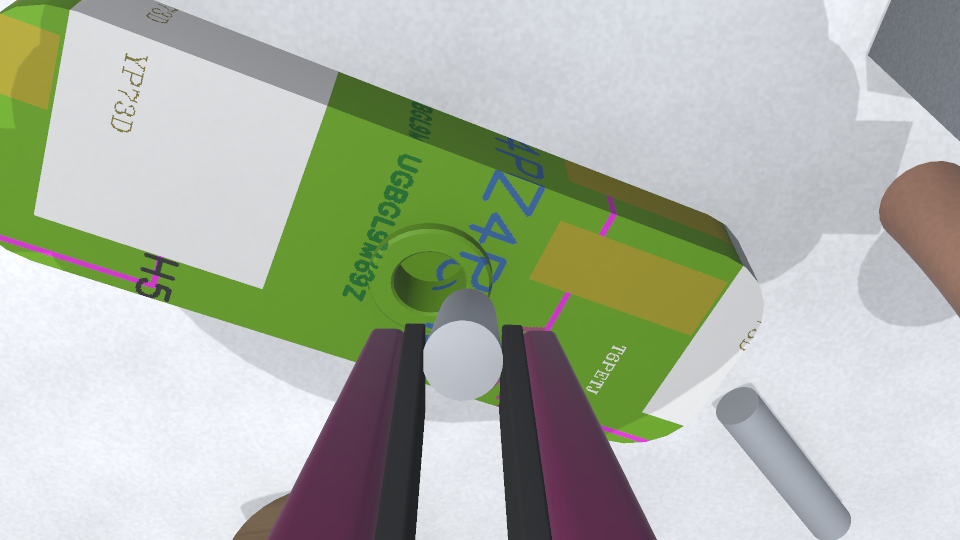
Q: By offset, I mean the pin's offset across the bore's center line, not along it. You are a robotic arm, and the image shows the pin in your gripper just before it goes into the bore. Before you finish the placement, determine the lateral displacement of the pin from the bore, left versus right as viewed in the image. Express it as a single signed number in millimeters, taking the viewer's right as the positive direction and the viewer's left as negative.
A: +4.7 mm
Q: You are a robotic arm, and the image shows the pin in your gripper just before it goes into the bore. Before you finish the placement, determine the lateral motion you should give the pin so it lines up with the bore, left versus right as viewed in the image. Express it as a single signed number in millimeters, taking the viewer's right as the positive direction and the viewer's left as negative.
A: -4.7 mm
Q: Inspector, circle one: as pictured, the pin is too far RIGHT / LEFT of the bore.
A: Right
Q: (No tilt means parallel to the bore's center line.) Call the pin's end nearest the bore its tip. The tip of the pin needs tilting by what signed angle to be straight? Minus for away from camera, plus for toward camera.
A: +30°
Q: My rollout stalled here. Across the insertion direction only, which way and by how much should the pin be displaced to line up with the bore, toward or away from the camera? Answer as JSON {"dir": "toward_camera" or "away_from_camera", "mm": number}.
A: {"dir": "toward_camera", "mm": 1.9}
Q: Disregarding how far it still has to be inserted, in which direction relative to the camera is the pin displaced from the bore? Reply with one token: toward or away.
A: away
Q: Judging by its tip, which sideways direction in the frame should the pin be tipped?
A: Left
